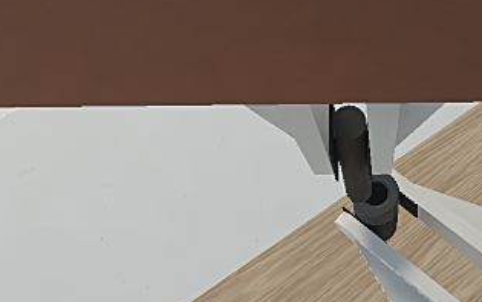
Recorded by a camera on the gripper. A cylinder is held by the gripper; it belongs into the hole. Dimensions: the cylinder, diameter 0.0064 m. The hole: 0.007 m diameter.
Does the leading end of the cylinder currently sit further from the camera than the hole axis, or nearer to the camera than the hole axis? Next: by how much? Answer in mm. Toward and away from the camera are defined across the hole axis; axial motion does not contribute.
nearer, 3.1 mm

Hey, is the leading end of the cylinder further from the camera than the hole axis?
no

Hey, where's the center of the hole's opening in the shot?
[375, 192]

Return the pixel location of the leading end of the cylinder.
[358, 190]

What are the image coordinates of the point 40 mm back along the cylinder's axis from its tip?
[349, 127]

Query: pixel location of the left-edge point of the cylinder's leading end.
[345, 191]

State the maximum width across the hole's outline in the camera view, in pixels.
26 px

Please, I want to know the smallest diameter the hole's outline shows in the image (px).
25 px

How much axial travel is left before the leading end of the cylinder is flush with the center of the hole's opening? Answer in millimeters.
14.5 mm

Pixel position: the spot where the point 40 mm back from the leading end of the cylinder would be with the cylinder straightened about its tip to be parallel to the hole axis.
[349, 127]

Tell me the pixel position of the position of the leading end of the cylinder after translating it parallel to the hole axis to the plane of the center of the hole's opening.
[361, 205]
